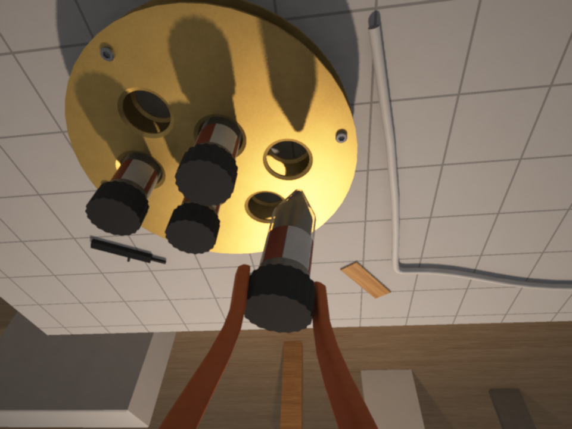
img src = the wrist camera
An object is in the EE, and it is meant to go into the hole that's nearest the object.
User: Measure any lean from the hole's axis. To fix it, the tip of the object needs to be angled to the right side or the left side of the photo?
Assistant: It needs to be angled to the left side.
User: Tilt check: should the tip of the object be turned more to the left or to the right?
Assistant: left
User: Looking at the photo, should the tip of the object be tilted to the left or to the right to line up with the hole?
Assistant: To the left.
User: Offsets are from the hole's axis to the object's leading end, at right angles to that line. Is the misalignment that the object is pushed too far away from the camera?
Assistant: Yes
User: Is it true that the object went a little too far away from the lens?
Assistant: Yes
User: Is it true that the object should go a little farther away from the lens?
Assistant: No
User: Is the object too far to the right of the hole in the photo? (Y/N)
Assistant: Y
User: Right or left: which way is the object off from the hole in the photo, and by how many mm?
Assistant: Right, 6.4 mm
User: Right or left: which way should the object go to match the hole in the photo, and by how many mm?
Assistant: Left, 6.4 mm
